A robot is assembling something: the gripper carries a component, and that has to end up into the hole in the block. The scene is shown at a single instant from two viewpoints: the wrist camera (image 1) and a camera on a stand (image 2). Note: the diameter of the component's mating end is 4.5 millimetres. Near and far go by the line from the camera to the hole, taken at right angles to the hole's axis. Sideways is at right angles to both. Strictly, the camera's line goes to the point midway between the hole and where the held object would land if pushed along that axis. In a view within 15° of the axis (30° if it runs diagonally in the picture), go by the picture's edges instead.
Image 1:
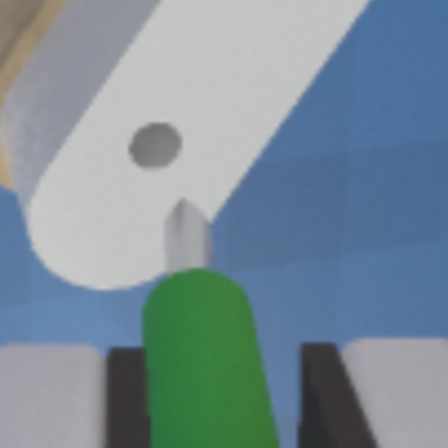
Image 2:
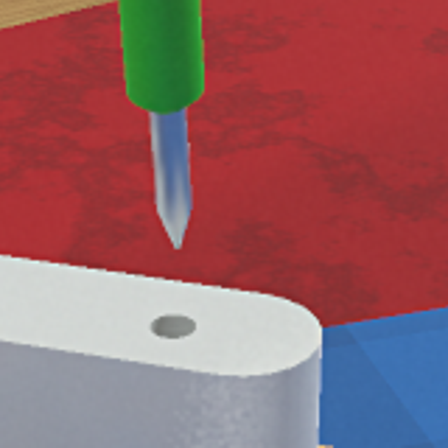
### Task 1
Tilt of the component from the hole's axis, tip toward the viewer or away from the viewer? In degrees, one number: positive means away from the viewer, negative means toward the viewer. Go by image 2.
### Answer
+15
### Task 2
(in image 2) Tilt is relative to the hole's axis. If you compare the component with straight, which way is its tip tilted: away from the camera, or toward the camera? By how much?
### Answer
Away from the camera, 15 degrees
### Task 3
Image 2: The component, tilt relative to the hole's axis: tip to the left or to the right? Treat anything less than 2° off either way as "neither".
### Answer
right
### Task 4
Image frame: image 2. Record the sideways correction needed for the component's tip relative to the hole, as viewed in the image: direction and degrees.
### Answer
Left, 4°
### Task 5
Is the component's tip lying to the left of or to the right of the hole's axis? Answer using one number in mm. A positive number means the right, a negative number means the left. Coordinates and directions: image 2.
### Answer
0
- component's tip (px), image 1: [182, 199]
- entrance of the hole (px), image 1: [155, 146]
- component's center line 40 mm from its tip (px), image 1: [208, 417]
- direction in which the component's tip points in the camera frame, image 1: [-0.02, -0.27, 0.96]
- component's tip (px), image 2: [177, 247]
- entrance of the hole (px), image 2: [173, 326]
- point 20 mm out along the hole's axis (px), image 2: [176, 181]
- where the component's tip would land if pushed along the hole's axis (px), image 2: [175, 326]
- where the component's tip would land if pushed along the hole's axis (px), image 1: [155, 148]
